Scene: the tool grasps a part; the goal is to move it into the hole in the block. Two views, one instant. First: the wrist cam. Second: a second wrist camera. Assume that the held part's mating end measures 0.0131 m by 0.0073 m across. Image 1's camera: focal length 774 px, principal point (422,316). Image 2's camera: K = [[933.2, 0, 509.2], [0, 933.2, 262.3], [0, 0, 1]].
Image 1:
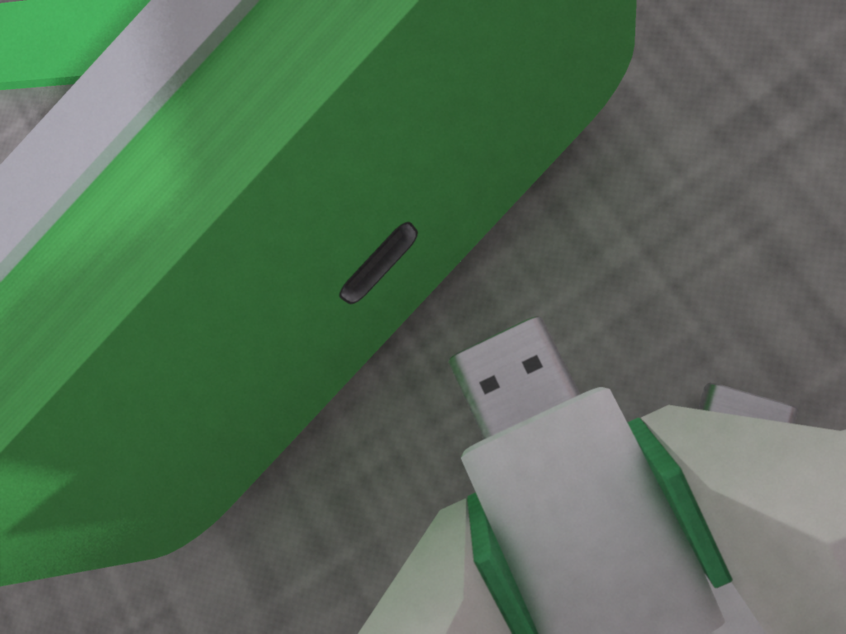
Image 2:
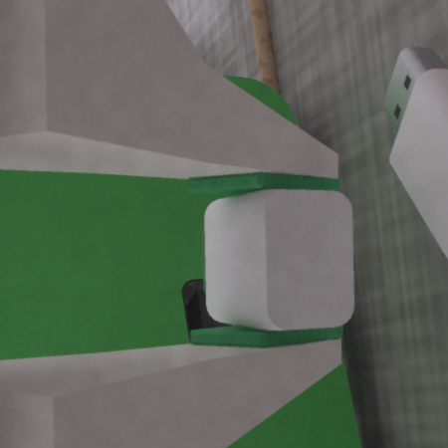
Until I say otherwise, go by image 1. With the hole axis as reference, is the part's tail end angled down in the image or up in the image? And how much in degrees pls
21° down
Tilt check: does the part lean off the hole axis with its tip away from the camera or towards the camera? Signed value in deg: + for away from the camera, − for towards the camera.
1
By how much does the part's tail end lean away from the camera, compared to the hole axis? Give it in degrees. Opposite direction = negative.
-1
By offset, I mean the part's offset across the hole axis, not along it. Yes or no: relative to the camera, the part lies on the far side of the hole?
No
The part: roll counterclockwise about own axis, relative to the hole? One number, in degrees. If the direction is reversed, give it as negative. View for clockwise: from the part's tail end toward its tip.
-2
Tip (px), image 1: (495,341)
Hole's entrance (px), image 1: (379,263)
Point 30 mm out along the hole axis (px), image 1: (538,413)
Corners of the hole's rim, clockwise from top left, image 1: (405,219), (418,236), (355,304), (337,292)
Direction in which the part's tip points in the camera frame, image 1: [-0.39, -0.87, 0.29]
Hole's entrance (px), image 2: (208,314)
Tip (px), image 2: (224,260)
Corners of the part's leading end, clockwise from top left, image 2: (201,222), (244,222), (246,298), (203,300)
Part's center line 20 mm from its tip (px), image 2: (262,260)
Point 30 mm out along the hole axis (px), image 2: (254,254)
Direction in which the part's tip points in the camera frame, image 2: [-0.55, 0.00, 0.83]
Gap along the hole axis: 20.0 mm
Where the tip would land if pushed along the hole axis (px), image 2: (195,299)
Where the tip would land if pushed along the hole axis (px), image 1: (390,244)
